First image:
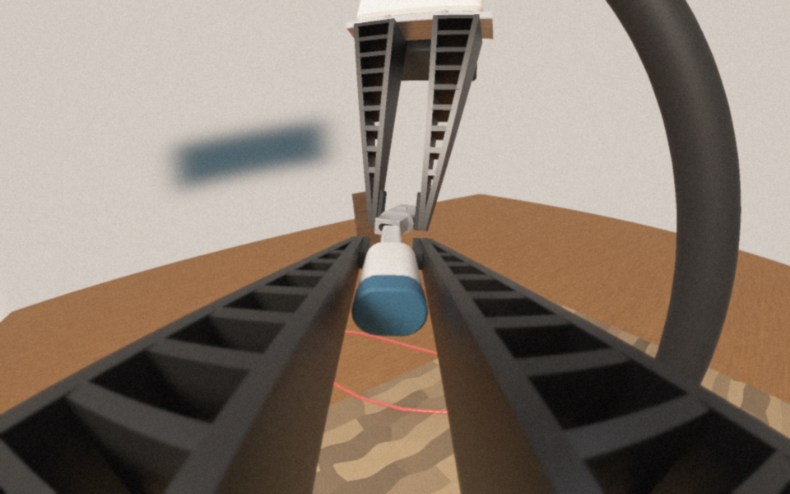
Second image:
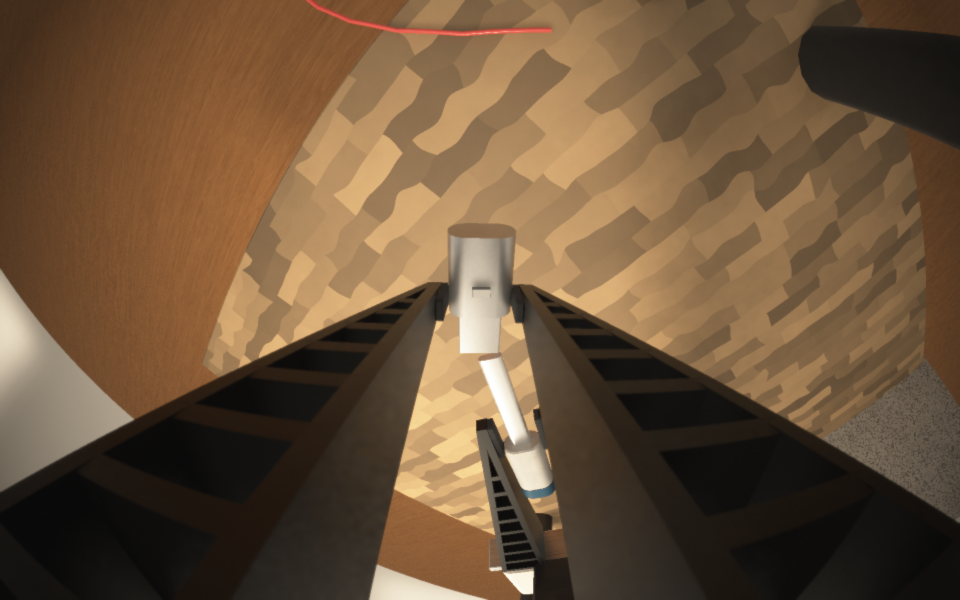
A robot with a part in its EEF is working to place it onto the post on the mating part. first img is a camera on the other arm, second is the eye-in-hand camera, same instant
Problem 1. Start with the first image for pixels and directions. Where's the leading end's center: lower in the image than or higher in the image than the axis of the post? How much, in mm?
lower, 0.5 mm
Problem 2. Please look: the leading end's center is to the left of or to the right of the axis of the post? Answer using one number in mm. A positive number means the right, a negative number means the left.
-2.2
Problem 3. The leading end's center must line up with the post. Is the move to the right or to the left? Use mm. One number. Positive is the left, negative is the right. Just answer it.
-2.2
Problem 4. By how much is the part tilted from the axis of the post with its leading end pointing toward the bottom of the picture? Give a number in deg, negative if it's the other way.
1
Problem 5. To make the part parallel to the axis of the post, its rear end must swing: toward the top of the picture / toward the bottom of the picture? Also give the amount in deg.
down, 1 degree
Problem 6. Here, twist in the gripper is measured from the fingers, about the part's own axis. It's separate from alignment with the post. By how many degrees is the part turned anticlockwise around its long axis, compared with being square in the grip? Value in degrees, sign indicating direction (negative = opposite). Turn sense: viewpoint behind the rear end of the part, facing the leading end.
3
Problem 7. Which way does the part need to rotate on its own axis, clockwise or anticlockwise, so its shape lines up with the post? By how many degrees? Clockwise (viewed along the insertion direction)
clockwise, 3 degrees
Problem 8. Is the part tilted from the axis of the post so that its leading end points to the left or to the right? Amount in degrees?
left, 18 degrees
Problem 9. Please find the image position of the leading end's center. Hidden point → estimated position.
(386, 227)
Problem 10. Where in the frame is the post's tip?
(391, 229)
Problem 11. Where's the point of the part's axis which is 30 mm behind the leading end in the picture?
(405, 216)
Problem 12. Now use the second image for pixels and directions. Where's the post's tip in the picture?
(489, 356)
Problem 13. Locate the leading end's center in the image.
(478, 345)
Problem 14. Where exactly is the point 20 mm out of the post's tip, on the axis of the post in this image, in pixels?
(470, 304)
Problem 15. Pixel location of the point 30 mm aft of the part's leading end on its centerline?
(481, 257)
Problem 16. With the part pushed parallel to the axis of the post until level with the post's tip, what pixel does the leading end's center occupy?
(483, 357)
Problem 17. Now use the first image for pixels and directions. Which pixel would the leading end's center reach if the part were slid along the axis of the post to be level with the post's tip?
(386, 230)
